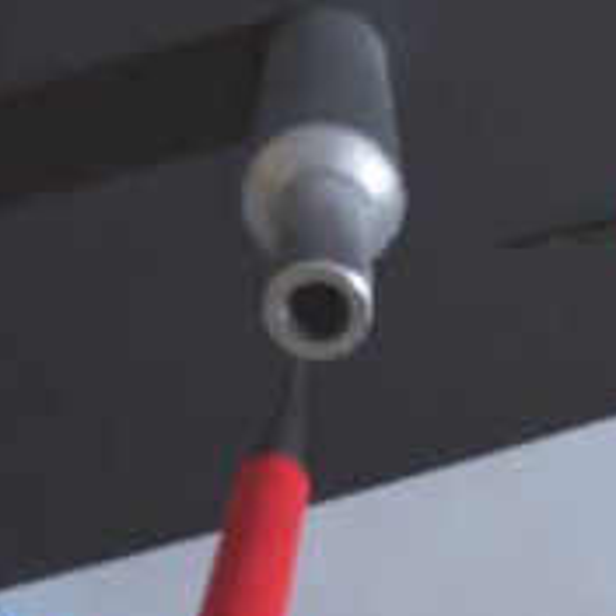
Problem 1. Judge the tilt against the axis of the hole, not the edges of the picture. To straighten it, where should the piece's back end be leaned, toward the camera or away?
It should be leaned away from the camera.
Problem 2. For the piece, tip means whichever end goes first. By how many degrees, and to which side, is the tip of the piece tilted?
3° to the right
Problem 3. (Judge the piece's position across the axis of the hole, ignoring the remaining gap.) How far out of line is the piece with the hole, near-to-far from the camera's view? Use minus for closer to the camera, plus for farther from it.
+1 mm
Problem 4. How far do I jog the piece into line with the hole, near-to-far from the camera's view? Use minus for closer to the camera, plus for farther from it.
-1 mm
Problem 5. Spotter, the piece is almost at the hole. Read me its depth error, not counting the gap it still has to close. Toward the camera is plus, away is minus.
-1 mm
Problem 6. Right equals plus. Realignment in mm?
2 mm
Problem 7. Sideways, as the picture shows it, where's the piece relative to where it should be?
Too far left
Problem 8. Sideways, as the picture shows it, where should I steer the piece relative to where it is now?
Further right
